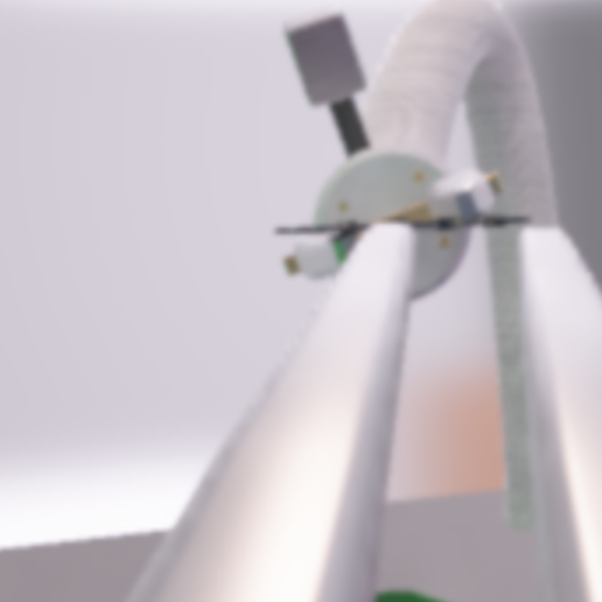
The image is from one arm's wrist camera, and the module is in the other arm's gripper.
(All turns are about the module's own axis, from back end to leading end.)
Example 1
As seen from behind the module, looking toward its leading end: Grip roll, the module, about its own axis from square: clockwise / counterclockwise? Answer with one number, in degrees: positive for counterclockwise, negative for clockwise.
19
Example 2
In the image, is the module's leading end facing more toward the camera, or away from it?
toward
